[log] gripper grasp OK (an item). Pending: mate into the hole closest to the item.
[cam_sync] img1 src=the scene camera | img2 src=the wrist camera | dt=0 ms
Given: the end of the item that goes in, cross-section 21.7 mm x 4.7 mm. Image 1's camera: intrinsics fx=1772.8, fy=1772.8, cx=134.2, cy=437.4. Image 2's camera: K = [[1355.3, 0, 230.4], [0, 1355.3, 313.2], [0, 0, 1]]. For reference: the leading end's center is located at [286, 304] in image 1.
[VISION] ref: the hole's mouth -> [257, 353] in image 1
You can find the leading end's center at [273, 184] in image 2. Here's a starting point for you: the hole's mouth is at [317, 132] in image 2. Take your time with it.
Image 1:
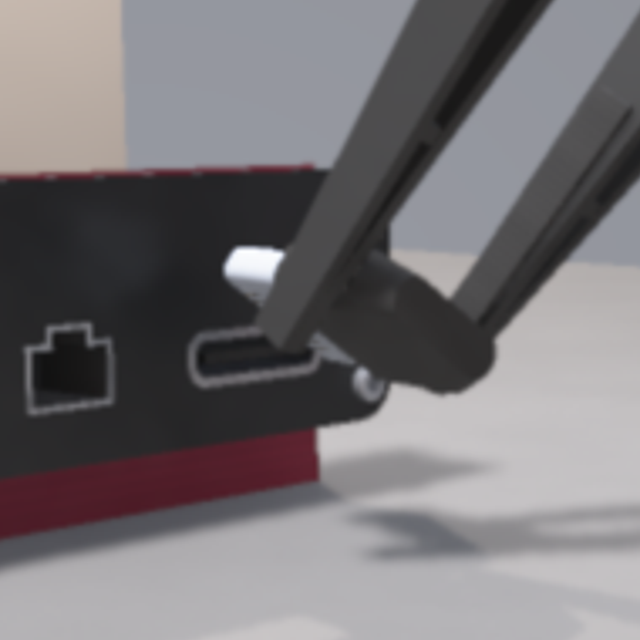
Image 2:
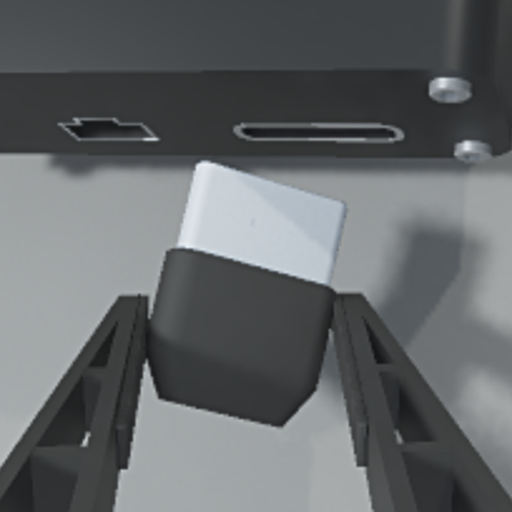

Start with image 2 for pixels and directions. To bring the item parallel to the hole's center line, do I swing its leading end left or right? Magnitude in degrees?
8 deg left

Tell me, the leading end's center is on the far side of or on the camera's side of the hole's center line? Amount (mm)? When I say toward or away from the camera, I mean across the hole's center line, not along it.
6 mm to the camera's side

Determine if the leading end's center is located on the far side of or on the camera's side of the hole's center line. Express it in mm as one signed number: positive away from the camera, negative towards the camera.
-6

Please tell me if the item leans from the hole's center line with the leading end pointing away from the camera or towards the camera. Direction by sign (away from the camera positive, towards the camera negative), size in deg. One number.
-4

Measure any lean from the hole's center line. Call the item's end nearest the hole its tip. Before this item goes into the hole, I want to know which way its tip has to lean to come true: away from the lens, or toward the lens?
Away from the lens

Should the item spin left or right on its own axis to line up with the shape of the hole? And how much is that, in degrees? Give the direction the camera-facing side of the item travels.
36 deg left

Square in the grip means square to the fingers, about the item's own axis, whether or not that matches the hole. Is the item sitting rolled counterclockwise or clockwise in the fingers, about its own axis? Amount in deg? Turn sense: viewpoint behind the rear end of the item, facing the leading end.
19 deg clockwise

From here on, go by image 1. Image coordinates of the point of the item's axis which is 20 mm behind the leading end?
[382, 319]

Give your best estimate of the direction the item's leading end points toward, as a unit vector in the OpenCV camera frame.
[-0.51, -0.15, 0.85]

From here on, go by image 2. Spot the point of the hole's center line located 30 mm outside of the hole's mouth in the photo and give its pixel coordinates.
[298, 342]

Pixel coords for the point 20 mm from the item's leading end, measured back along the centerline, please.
[240, 327]

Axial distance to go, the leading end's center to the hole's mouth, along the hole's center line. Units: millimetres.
10 mm

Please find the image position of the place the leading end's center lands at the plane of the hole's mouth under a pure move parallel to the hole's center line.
[280, 115]

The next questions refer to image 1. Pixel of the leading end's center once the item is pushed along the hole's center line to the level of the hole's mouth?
[235, 302]

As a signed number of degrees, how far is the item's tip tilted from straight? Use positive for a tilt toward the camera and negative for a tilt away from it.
-8°
